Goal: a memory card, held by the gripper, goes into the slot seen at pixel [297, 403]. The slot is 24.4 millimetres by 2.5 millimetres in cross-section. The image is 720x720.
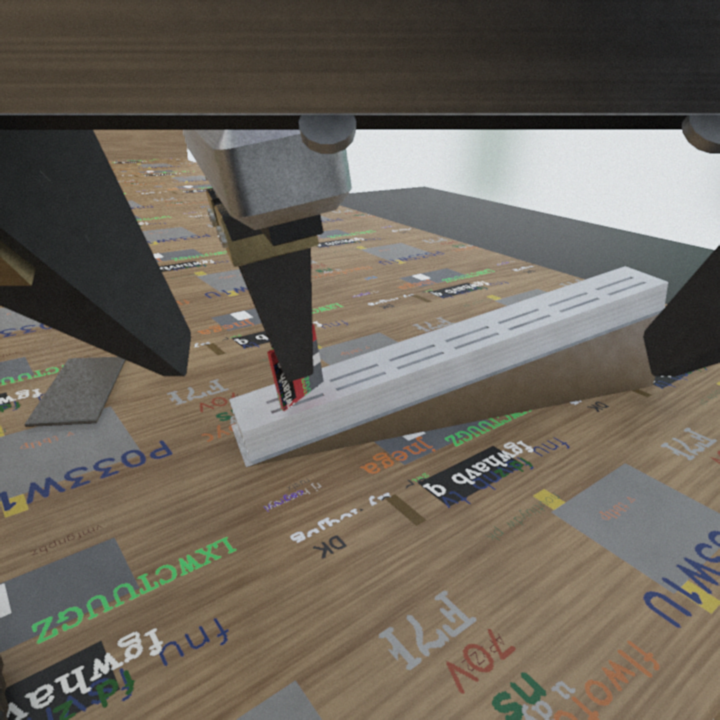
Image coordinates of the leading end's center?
(302, 395)
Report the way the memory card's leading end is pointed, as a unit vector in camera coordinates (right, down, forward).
[0.09, 0.78, 0.62]
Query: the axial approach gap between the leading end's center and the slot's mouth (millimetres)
3
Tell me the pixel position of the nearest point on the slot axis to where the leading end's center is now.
(296, 397)
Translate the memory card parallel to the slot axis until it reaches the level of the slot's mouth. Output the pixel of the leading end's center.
(304, 401)
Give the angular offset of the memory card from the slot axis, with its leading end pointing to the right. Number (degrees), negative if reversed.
-1
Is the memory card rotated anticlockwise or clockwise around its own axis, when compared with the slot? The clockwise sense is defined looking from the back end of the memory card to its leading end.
Anticlockwise
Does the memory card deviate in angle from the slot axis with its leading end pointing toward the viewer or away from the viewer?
Away
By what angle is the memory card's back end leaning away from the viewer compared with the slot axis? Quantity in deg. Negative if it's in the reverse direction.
-9
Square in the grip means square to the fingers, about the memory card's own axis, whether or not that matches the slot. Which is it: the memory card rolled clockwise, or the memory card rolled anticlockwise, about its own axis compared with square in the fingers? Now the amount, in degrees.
27° anticlockwise
